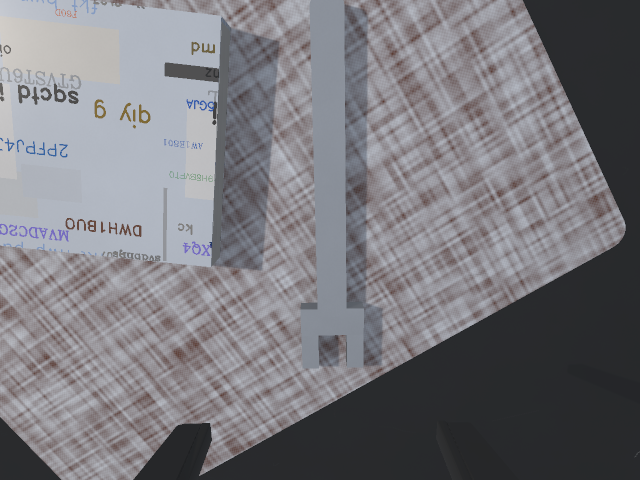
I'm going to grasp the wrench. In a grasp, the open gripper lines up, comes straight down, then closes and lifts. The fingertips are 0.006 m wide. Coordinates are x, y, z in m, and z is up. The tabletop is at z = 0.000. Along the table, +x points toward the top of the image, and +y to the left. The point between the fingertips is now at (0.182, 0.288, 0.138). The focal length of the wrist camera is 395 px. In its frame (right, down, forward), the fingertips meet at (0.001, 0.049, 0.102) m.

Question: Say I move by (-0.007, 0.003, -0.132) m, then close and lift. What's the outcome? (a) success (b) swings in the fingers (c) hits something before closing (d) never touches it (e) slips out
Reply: a

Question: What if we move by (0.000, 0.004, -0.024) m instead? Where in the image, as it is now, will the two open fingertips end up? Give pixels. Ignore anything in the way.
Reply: (218, 376) and (401, 374)

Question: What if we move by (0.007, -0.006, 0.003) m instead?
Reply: (230, 415) and (465, 413)

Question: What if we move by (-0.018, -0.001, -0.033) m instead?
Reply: (243, 407) and (409, 405)

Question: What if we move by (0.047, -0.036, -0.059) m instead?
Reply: (342, 211) and (497, 209)

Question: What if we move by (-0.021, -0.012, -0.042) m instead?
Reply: (276, 398) and (432, 397)

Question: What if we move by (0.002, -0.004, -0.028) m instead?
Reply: (246, 364) and (424, 362)
